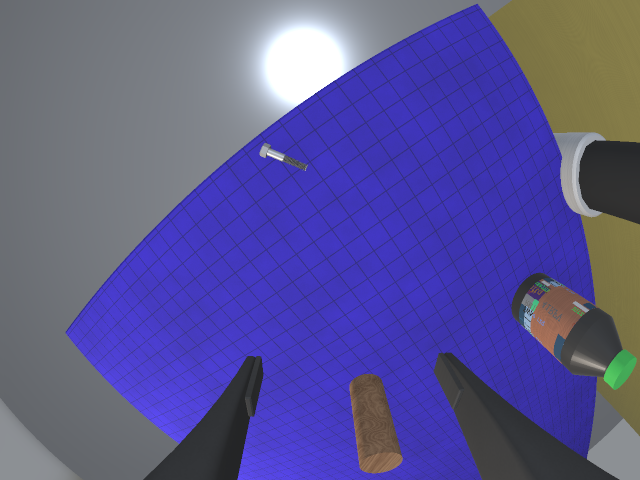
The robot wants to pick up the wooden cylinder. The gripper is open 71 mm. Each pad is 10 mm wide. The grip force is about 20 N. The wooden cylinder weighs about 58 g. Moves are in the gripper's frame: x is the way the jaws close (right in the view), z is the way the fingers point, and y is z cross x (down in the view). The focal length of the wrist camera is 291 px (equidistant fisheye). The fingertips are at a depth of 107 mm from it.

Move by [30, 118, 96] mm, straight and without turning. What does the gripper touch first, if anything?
Nothing

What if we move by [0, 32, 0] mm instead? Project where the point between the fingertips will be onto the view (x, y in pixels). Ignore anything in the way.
[346, 418]

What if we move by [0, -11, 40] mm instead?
[345, 299]

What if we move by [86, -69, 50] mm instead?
[500, 188]

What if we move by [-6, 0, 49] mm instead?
[331, 308]
